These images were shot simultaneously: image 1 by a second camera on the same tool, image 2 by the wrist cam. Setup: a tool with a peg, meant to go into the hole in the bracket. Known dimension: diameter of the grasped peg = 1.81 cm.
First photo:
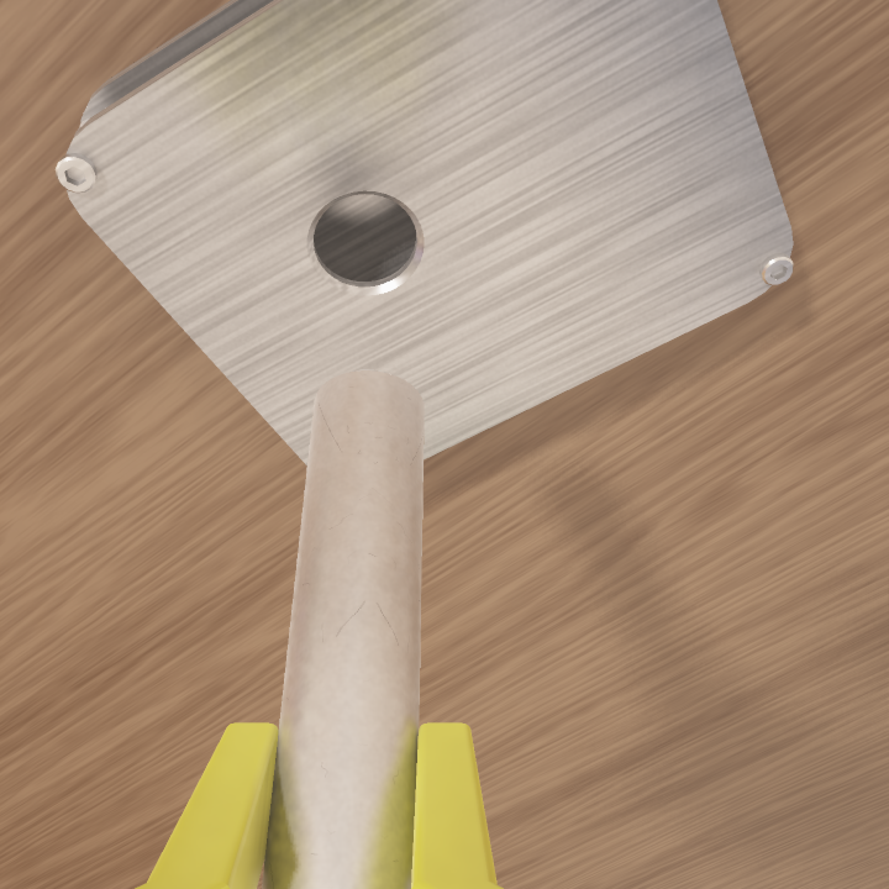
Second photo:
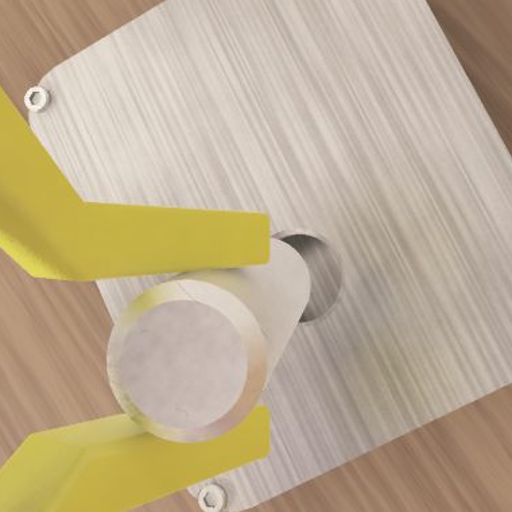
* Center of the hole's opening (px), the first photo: (365, 245)
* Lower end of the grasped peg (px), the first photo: (370, 398)
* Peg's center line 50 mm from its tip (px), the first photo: (352, 681)
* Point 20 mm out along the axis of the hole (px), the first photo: (371, 300)
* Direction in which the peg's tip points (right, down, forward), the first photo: [0.00, -0.79, 0.61]
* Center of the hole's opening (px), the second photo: (296, 277)
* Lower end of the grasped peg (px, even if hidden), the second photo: (263, 283)
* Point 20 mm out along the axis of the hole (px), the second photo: (271, 276)
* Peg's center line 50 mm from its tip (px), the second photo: (227, 320)
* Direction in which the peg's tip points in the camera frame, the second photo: [0.09, 0.00, 1.00]
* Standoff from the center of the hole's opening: 41.9 mm
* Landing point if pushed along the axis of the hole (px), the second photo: (318, 286)
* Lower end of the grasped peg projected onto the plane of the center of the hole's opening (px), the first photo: (358, 269)

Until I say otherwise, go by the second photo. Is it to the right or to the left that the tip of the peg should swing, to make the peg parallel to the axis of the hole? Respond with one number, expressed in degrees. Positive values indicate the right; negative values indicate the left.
+11

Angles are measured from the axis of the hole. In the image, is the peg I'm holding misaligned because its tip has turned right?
No

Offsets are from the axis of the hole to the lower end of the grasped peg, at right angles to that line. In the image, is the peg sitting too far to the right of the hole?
Yes

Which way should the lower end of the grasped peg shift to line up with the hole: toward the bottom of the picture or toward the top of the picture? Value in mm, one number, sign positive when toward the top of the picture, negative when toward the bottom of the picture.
+1.9

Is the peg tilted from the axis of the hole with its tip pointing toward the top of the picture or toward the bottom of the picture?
Up
